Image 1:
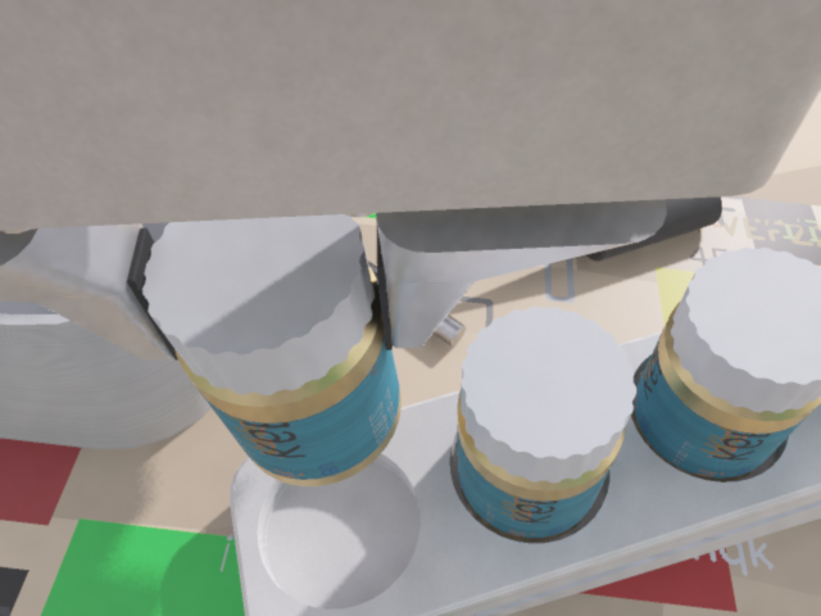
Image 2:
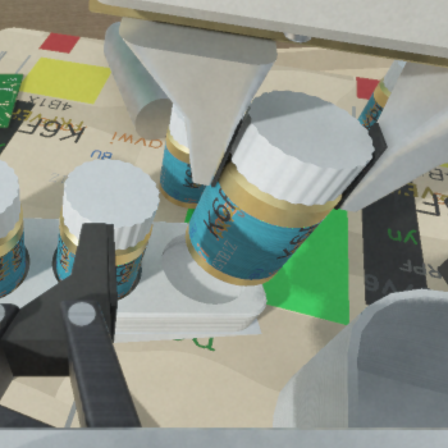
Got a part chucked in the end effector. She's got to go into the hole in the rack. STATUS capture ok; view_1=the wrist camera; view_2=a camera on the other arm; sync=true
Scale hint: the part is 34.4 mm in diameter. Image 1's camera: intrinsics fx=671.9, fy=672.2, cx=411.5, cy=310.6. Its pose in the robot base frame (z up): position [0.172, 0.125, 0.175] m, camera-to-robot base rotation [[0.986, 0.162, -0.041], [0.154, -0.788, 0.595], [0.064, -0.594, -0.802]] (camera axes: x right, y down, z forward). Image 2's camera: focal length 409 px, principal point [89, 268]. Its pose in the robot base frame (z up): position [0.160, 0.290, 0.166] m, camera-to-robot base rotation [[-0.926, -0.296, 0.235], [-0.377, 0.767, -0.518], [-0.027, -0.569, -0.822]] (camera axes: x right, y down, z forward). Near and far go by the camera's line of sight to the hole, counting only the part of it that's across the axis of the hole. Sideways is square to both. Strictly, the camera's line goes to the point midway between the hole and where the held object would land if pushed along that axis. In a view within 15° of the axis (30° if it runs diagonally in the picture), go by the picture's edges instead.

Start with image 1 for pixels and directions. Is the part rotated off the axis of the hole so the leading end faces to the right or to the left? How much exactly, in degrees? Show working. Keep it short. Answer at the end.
Leading end at [320, 409]
50 mm back along its center line: [255, 263]
If it were straight, that would be at [262, 260]
The difference has a component of 7.6 px to the left
At about 6.85 px/mm, that's 7.6 / 6.85 = 1.1 mm
Its back end leans asin(1.1 / 50) = 1° that way, so its leading end points to the right
Answer: 1° right

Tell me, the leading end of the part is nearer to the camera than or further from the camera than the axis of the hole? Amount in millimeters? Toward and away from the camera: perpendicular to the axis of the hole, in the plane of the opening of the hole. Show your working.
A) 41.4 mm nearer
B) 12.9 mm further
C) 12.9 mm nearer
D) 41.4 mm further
Image 1: leading end at [320, 409], hole at [338, 521]
Image 2: leading end at [230, 249], hole at [204, 266]
Let g be the gap along the axis, d the offset away from image 1's camera, and s the offset to the right in image 1
s ≈ 6.1 mm
In image 1 it looks 21.7 mm out along the axis: 0.33 g + 0.94 d - 0.05 s = 21.7
In image 2 it looks 9.7 mm out along the axis: 0.66 g - 0.53 d - 0.53 s = 9.7
Solving: g = 30.0 mm, d = 12.9 mm
Answer: B

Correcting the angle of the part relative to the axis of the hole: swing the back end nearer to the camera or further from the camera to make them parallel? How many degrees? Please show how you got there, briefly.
If it were straight, the part would be seen about 28° from end-on
It's seen about 28° from end-on
Its back end leans 28 - 28 = 0°
Answer: 0°

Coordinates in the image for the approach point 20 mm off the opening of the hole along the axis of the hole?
[324, 492]

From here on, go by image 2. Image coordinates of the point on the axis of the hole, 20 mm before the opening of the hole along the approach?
[221, 237]

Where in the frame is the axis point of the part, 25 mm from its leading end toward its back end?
[262, 199]

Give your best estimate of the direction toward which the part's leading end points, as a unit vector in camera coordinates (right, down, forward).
[-0.12, 0.57, 0.81]

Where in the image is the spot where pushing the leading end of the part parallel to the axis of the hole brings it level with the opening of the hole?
[202, 292]

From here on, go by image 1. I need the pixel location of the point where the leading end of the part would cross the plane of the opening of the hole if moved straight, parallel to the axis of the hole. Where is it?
[342, 463]

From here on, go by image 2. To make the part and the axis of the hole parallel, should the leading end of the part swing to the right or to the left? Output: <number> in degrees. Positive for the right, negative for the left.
1

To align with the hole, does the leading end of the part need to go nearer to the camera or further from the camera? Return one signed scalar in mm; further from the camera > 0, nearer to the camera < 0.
13.3
